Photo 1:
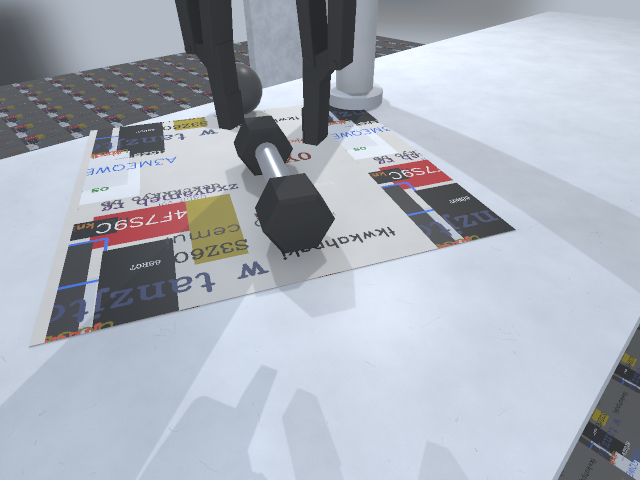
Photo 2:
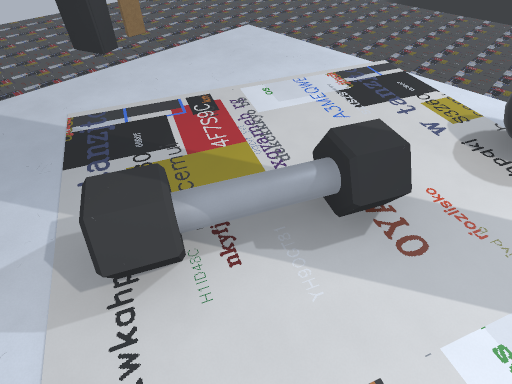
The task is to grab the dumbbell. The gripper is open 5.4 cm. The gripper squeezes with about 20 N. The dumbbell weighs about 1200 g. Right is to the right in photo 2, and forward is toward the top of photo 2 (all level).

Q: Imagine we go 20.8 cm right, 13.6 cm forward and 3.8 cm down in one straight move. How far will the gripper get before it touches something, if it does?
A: All the way
